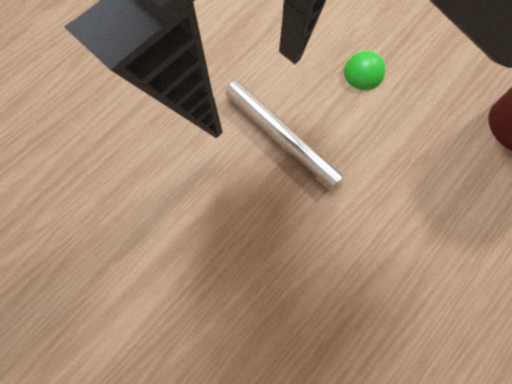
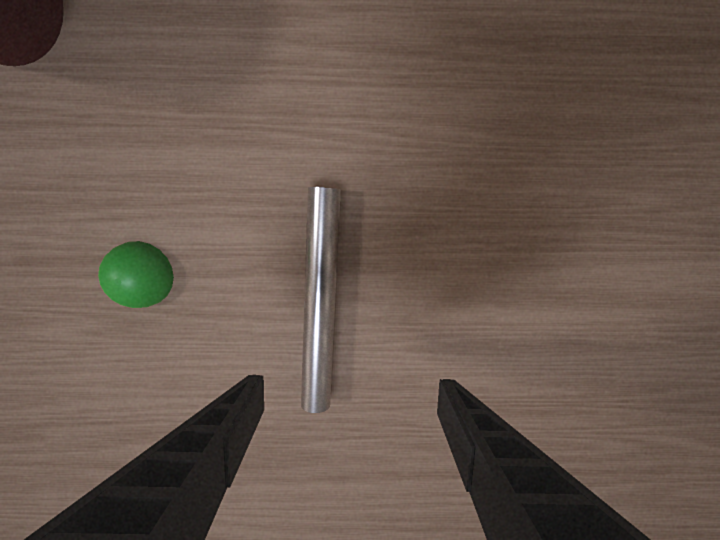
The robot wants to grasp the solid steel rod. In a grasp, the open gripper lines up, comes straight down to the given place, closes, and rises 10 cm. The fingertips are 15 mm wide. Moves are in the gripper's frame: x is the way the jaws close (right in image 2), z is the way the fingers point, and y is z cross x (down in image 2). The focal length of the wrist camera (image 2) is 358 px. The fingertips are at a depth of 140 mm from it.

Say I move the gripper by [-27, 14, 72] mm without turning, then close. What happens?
It's held firmly, and lifts cleanly.

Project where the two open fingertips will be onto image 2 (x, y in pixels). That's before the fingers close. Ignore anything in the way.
[250, 349] and [364, 352]

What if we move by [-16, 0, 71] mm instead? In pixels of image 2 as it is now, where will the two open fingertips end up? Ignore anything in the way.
[266, 328] and [383, 331]

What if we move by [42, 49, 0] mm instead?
[368, 501] and [530, 504]

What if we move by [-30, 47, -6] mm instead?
[187, 506] and [358, 509]

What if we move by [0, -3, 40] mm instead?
[284, 345] and [420, 348]

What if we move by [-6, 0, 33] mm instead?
[269, 356] and [411, 359]

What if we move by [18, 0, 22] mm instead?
[315, 368] and [465, 371]

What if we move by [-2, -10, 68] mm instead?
[290, 314] and [409, 317]
